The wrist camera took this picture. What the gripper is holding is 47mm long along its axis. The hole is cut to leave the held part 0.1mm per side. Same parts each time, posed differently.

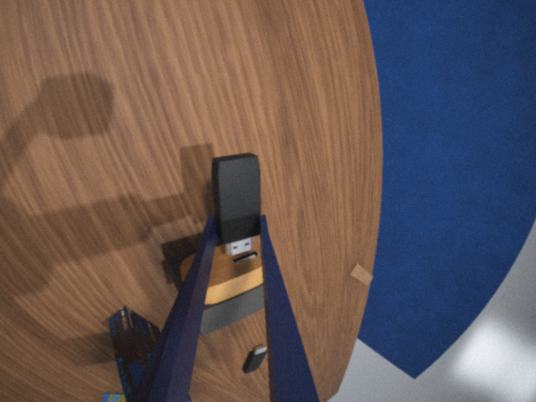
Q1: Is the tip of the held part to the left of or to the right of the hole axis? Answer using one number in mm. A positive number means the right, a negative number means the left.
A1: -3
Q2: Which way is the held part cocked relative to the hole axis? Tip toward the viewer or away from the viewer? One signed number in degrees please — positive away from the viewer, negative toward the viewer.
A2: 0.0

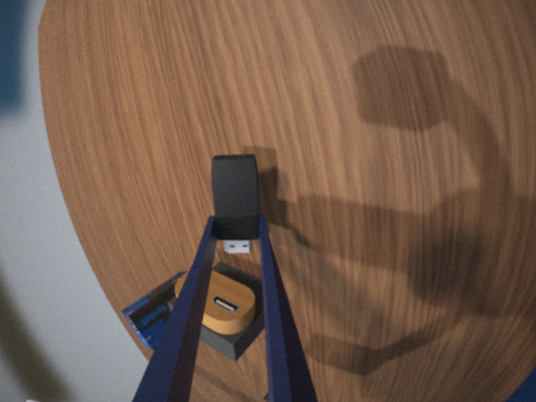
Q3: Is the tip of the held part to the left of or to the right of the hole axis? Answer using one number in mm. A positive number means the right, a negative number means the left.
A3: 9
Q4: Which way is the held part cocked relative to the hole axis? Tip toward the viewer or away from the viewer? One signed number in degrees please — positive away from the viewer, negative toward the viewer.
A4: 0.0

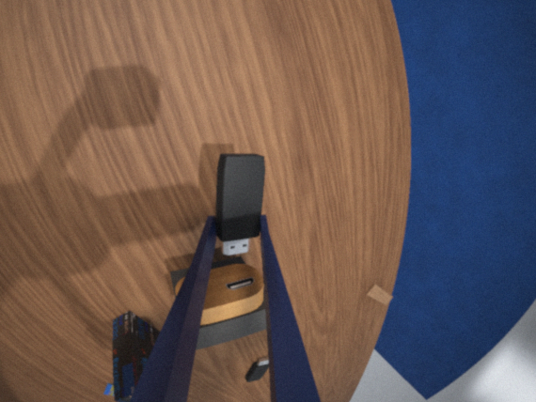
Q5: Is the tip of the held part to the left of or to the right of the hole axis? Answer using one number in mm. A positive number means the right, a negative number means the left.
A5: -1
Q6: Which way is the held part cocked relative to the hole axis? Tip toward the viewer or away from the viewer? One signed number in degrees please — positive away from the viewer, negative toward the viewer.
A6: -5.5

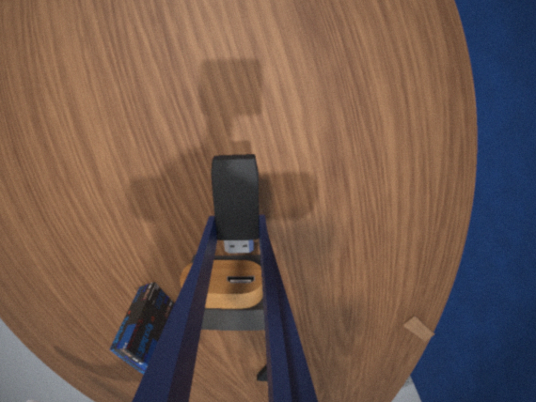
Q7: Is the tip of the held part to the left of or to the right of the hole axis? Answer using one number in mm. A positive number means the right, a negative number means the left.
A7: 0
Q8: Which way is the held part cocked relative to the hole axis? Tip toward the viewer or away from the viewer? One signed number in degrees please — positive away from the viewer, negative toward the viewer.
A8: 0.0
